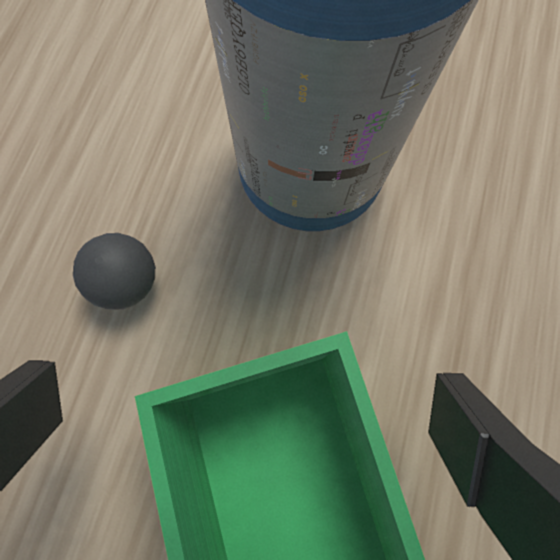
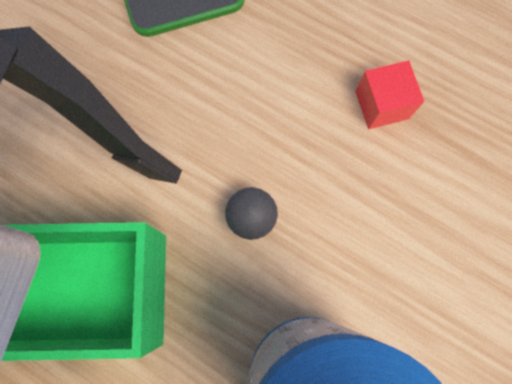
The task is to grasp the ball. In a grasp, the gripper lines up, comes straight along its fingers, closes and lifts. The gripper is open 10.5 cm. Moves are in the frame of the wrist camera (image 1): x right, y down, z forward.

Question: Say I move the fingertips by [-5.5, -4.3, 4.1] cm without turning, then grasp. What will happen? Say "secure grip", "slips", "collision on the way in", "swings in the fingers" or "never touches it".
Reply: secure grip
